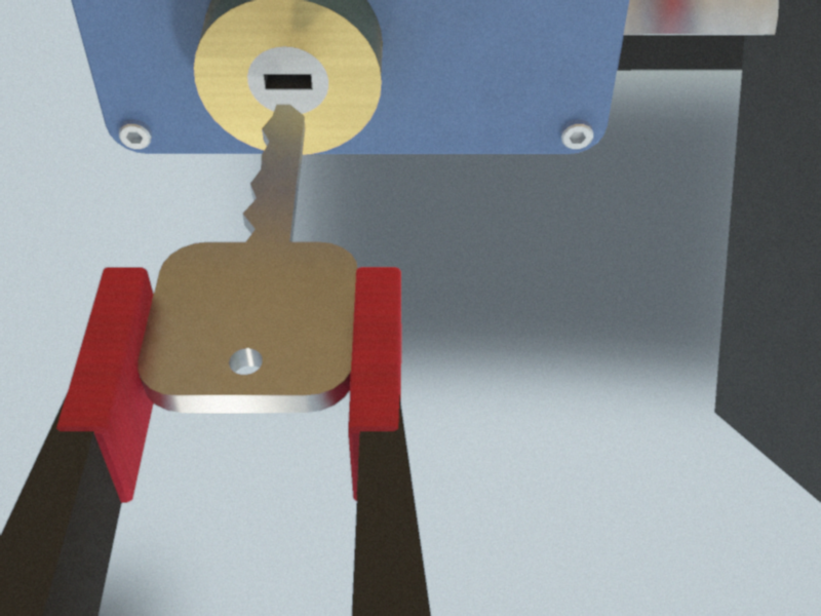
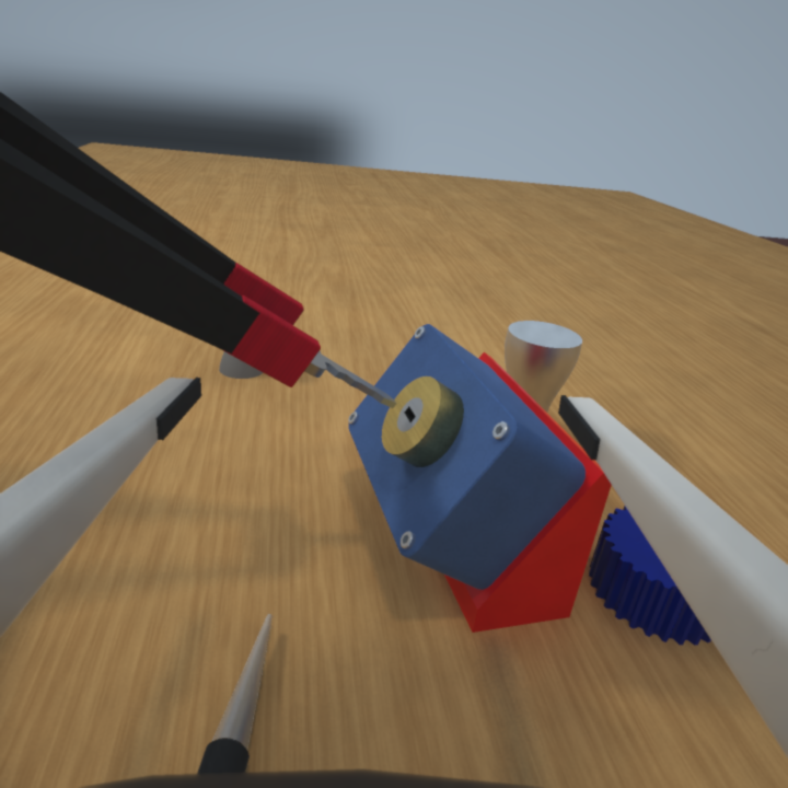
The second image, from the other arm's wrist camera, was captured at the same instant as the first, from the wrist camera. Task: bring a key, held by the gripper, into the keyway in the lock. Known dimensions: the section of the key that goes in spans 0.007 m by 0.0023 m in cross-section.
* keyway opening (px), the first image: (288, 81)
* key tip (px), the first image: (283, 110)
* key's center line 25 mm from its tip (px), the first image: (268, 218)
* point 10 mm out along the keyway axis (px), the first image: (282, 119)
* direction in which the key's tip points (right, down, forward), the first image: [0.00, -0.74, 0.68]
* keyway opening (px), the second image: (409, 414)
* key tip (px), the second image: (394, 404)
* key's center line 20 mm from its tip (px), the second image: (347, 377)
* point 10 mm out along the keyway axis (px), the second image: (388, 401)
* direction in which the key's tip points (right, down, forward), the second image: [0.75, 0.45, 0.48]
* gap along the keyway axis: 7.5 mm
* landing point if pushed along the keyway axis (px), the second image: (410, 414)
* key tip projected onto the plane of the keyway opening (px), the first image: (287, 82)

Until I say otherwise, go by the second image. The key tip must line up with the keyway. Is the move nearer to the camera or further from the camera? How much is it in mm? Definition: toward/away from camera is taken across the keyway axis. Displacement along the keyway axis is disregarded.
0.1 mm further

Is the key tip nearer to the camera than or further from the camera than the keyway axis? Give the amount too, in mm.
0.1 mm nearer

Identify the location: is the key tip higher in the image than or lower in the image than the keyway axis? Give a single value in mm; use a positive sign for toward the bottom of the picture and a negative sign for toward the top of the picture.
-0.1

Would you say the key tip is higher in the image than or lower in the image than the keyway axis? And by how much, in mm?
0.1 mm higher

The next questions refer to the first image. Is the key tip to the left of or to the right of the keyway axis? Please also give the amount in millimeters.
0.1 mm left

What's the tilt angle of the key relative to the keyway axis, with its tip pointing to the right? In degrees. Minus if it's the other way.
0
